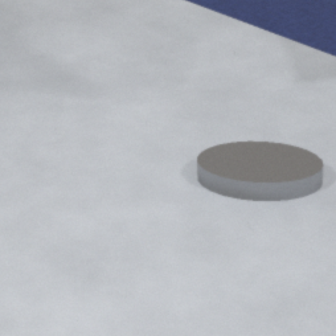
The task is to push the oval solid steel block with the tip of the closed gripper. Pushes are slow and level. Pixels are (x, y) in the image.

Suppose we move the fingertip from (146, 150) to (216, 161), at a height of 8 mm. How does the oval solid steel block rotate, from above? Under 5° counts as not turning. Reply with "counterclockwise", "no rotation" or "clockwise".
no rotation
